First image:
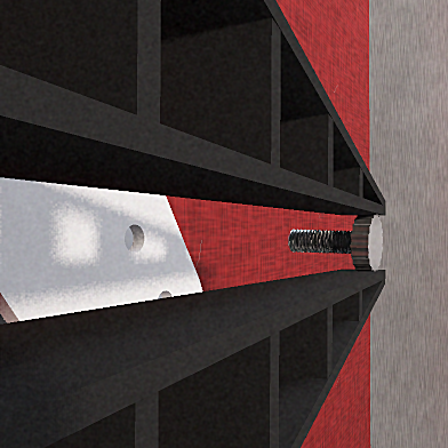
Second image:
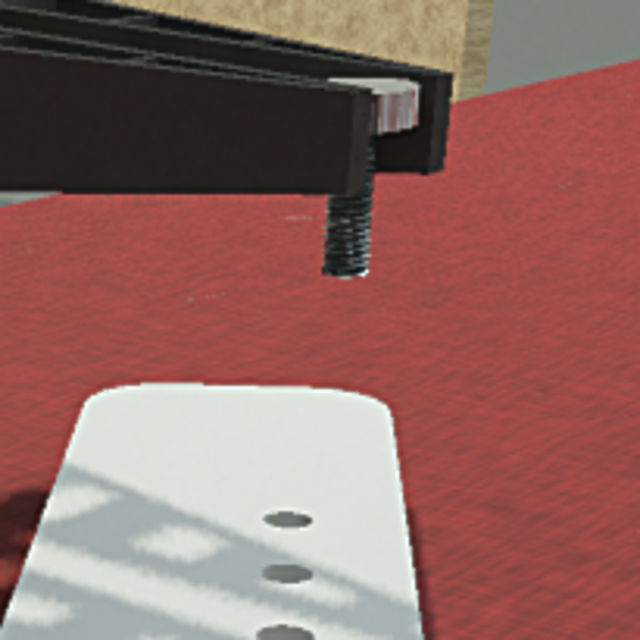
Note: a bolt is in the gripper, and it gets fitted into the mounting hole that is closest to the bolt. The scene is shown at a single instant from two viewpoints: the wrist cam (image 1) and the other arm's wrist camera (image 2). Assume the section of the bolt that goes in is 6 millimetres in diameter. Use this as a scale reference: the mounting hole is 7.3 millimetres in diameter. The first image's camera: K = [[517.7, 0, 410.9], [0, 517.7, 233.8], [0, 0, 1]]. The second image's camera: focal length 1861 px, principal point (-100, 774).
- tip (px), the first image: (292, 240)
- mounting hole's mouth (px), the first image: (134, 238)
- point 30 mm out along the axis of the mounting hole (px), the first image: (242, 239)
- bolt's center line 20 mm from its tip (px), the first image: (368, 242)
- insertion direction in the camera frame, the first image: [-0.98, 0.00, 0.18]
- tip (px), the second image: (344, 273)
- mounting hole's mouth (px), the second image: (286, 573)
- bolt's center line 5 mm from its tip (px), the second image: (347, 232)
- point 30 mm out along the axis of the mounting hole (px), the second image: (303, 353)
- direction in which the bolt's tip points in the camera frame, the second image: [0.04, 0.89, 0.46]
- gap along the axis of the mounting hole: 41 mm
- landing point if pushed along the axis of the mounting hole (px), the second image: (318, 583)
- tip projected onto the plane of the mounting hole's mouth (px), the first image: (148, 239)
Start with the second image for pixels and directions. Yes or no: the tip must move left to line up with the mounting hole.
yes
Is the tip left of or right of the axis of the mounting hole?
right
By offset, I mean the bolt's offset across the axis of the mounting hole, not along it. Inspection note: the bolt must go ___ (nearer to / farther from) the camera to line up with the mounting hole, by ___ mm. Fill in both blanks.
Farther from, 3 mm
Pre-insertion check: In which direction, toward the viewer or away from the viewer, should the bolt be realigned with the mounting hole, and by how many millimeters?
Away from the viewer, 3 mm
